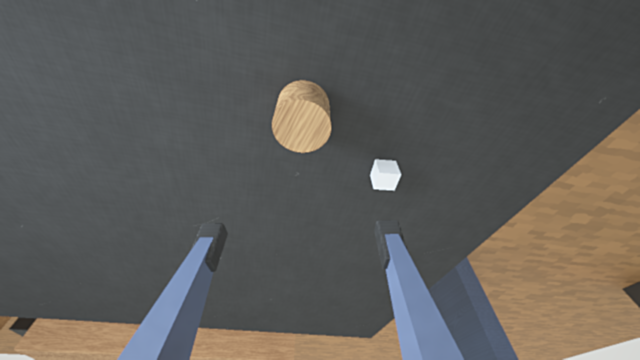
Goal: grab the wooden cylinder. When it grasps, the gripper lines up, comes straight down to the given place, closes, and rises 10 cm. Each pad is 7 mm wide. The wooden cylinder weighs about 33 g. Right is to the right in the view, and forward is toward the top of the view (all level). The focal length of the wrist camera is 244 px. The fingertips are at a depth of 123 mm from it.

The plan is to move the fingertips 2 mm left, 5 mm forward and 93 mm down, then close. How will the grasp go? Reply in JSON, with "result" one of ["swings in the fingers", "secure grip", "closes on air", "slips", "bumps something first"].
{"result": "secure grip"}
